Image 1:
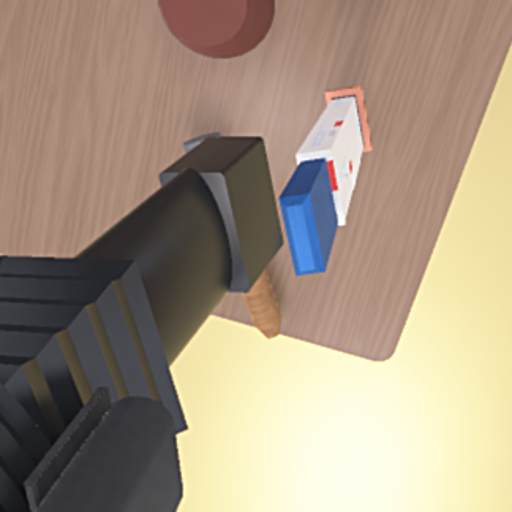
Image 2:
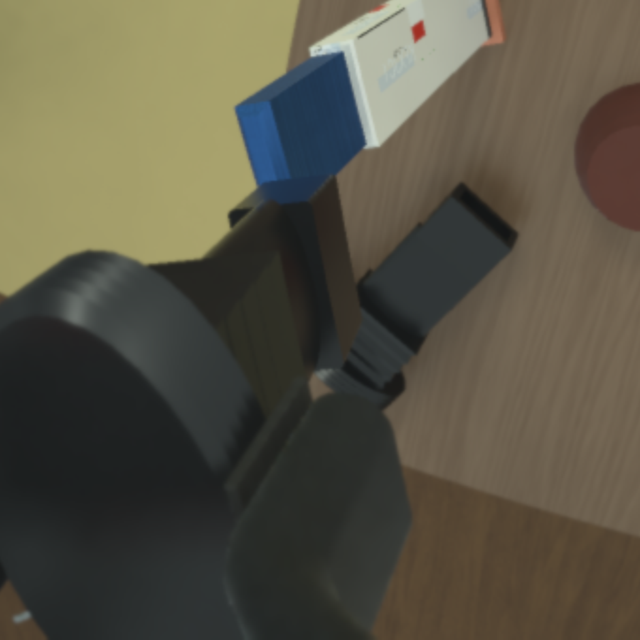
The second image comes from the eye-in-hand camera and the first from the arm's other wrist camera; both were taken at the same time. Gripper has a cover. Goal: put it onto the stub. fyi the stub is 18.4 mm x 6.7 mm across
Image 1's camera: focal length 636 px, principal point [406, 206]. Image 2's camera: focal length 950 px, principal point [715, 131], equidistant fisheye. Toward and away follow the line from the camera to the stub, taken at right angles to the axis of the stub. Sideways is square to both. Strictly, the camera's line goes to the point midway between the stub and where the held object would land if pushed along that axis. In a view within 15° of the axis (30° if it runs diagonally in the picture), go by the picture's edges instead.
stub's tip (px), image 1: [301, 238]
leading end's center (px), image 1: [246, 192]
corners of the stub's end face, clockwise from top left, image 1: [286, 206], [301, 204], [315, 269], [300, 271]
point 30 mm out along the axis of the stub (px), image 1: [274, 303]
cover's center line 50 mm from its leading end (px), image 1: [88, 357]
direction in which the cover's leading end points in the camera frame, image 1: [0.19, -0.45, 0.87]
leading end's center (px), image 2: [311, 253]
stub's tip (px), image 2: [262, 162]
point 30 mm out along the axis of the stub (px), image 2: [166, 243]
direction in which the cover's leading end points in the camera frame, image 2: [-0.19, -0.17, 0.97]
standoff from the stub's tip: 6 mm
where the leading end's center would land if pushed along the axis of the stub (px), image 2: [326, 237]
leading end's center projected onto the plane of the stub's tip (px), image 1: [253, 183]
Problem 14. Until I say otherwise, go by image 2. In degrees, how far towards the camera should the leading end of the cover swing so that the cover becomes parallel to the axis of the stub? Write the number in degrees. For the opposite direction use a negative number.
+15
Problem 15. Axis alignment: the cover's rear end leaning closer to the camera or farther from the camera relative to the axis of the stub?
closer
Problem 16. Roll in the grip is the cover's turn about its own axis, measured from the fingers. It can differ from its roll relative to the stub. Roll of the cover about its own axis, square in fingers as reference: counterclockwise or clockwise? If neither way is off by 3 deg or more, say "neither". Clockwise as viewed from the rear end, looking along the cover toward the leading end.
counterclockwise
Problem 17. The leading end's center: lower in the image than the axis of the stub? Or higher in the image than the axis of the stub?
lower
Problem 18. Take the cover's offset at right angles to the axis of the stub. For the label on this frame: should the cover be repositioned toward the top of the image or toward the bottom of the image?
Top
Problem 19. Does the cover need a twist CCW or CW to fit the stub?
It needs a 4° twist CCW.
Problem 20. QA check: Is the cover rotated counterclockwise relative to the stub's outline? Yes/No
No
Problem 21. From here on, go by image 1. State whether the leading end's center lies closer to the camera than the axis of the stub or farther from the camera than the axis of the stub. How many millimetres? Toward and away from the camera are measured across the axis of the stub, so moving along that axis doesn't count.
closer, 6 mm
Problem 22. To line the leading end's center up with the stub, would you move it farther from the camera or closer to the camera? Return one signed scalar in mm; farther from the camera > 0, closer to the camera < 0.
+6
